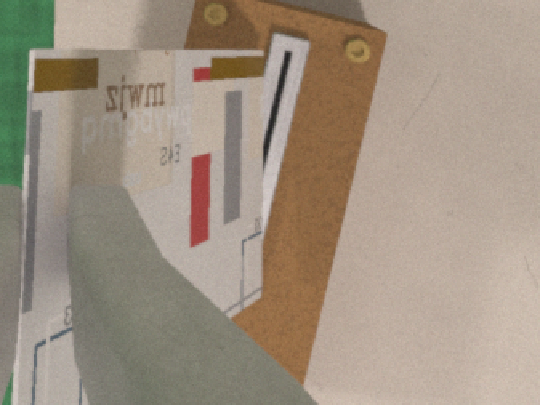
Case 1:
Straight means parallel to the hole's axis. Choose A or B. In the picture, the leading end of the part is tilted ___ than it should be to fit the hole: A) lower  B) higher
A

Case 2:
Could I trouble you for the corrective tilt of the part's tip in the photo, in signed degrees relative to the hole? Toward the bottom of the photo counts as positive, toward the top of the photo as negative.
-4.6°

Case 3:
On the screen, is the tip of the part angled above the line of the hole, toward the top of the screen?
No

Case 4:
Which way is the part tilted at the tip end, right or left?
Right

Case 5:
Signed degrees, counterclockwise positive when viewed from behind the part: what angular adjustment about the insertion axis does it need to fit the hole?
-13.2

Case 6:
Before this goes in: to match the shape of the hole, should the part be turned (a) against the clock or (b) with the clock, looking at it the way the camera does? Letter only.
b

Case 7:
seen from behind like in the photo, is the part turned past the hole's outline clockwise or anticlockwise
anticlockwise
